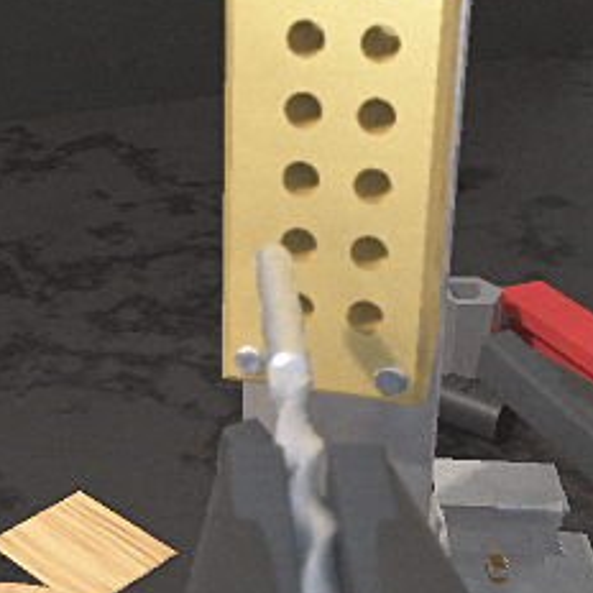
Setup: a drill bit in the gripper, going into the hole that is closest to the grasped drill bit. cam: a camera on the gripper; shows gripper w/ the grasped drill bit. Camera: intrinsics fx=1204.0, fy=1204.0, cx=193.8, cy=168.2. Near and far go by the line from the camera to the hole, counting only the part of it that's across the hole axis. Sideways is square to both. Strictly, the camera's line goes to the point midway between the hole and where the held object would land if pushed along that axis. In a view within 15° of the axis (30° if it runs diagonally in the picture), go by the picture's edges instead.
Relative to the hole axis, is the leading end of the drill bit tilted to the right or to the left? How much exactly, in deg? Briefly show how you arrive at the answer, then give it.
Leading end at (273, 259)
50 mm back along its center line: (300, 448)
If it were straight, that would be at (175, 432)
The difference has a component of 117.5 px to the right
At about 8.98 px/mm, that's 117.5 / 8.98 = 13.1 mm
Its rear end leans asin(13.1 / 50) = 15° that way, so its leading end points to the left
Final answer: Left, 15 degrees
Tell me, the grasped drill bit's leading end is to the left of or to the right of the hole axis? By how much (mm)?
Left, 2.4 mm
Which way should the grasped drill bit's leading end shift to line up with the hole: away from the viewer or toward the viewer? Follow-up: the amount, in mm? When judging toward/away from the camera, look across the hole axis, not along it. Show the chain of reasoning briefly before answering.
Leading end at (273, 259), hole at (298, 245)
Gap along the axis ≈ 14.7 mm
Pushed straight in, it lands at (293, 224)
Its miss has a component of 15.9 px toward the viewer
Scale that way ≈ 5.59 px/mm
Offset = 15.9 / 5.59 = 2.8 mm
Final answer: Away, 2.8 mm
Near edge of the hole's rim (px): (306, 230)
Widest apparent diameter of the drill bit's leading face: 30 px
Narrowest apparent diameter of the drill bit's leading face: 27 px
